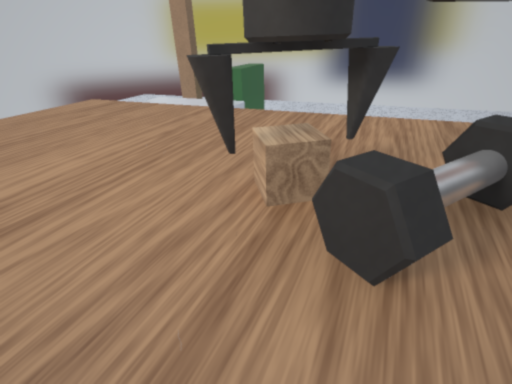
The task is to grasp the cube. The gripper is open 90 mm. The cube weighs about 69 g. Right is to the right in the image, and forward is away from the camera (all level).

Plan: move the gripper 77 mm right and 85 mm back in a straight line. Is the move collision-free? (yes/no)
no
